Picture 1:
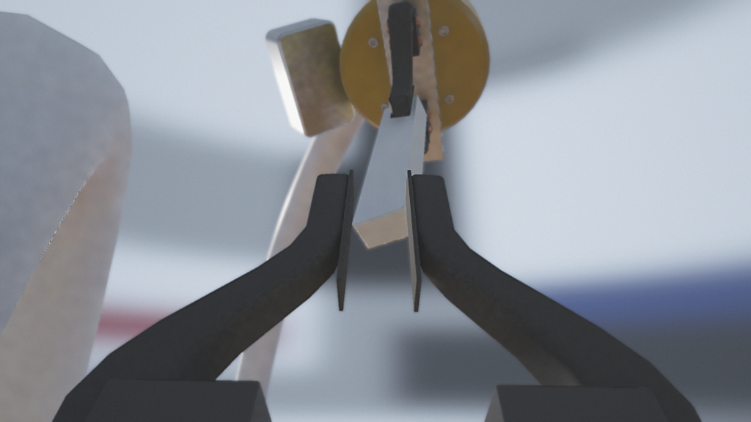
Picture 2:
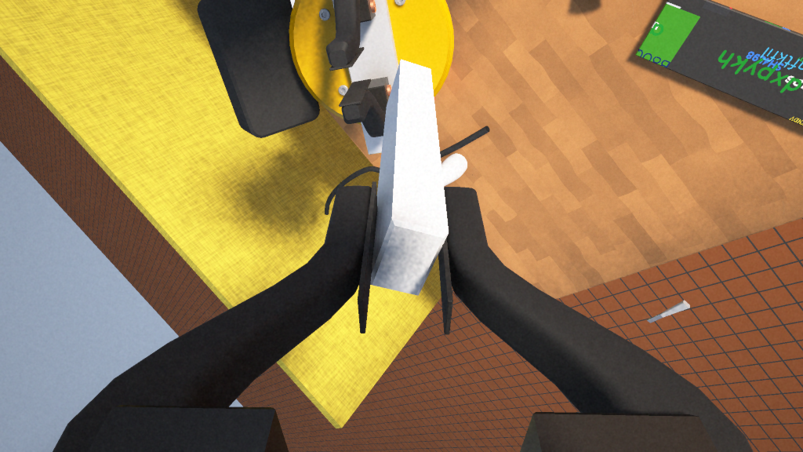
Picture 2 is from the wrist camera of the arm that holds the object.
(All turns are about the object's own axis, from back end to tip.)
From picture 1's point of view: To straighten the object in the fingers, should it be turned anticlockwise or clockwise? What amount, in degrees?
17 deg clockwise
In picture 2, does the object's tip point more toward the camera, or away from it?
Away
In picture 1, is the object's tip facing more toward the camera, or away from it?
Toward
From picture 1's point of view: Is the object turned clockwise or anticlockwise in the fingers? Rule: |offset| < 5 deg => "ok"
Anticlockwise
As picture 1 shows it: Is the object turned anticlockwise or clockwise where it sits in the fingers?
Anticlockwise
